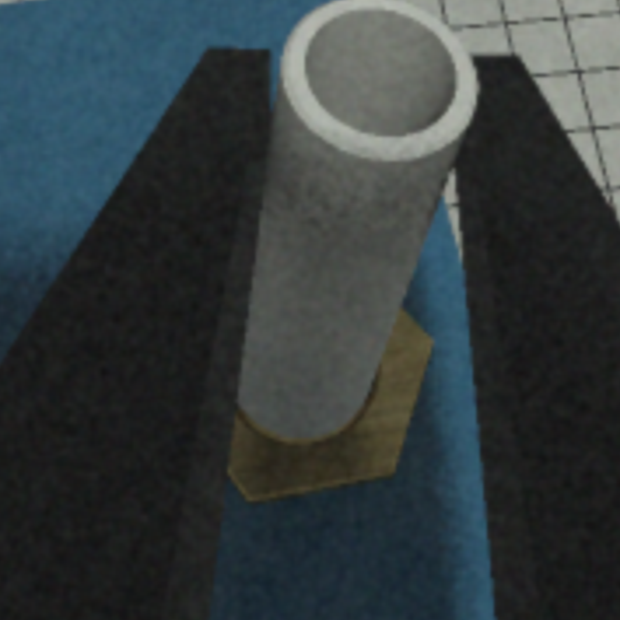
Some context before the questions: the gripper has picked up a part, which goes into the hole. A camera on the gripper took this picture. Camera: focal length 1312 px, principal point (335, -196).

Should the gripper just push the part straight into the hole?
No. Swing the part's tail end 8° to the left, pivoting on its leading end. Shift the part 6 mm further from the camera. Then guide it straight in.
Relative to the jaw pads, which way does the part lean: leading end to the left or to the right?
Left
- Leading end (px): (299, 361)
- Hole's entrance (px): (301, 363)
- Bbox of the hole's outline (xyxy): [225, 291, 376, 441]
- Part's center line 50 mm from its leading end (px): (366, 121)
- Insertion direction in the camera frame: [0.00, 0.74, 0.68]
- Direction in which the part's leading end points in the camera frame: [-0.14, 0.73, 0.67]
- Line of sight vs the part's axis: 25°
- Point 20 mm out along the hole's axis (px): (297, 287)
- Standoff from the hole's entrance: 13 mm
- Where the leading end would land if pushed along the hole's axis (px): (301, 408)
